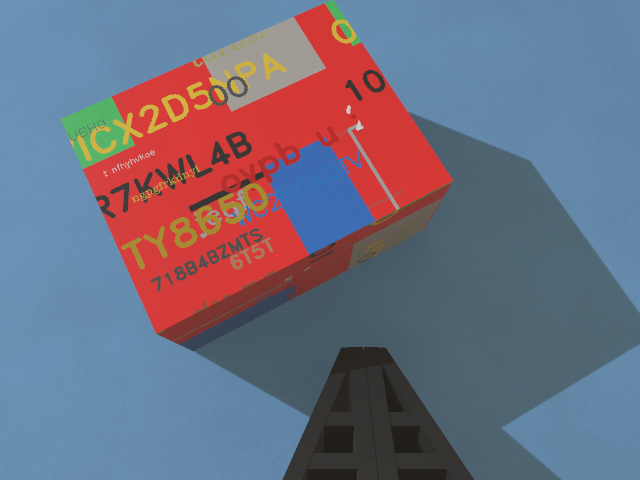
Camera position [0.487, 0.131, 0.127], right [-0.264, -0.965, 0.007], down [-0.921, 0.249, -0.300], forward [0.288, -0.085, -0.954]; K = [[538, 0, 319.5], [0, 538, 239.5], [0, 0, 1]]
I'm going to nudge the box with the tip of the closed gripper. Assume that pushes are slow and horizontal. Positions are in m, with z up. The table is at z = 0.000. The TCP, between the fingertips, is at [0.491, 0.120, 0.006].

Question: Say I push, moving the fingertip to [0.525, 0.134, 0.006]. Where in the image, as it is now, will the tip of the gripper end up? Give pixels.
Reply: [261, 246]

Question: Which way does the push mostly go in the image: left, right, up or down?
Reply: up

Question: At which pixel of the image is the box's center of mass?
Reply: [261, 180]

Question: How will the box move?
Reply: It slides, and turns clockwise by about 15° (seen from above).
